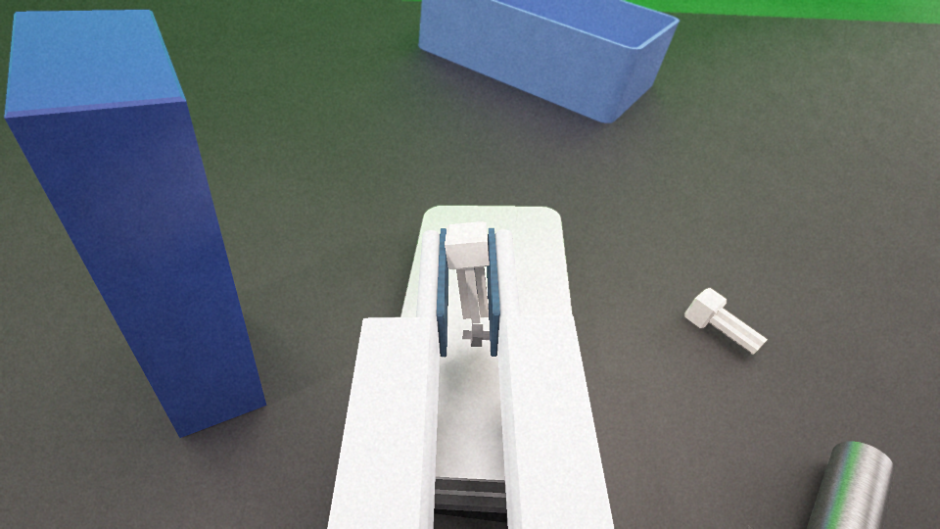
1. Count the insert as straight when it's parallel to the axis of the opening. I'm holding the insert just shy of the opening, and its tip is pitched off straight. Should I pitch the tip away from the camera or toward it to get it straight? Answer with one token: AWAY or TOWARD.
AWAY
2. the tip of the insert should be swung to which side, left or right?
left
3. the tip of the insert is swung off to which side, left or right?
right
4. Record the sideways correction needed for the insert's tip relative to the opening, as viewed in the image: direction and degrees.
Left, 3.9°
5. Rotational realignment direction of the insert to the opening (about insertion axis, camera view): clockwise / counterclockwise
clockwise
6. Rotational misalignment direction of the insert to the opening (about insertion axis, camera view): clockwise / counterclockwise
counterclockwise
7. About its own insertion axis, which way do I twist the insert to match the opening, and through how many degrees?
Clockwise, through 4.4 degrees.
